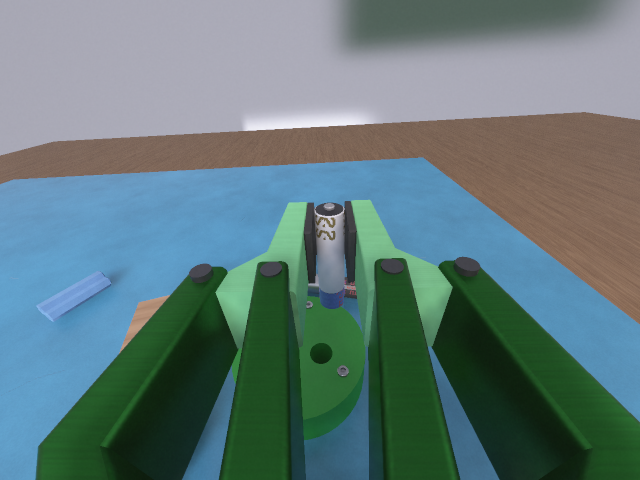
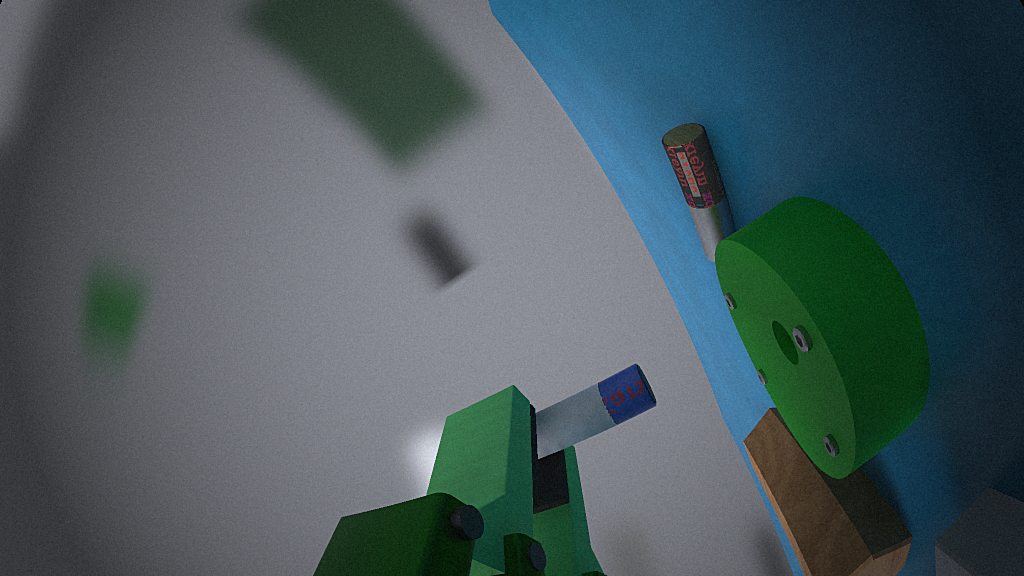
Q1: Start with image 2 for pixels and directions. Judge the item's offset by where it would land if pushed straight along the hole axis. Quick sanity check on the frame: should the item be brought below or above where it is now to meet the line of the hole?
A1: Below
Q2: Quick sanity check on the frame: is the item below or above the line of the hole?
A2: Above
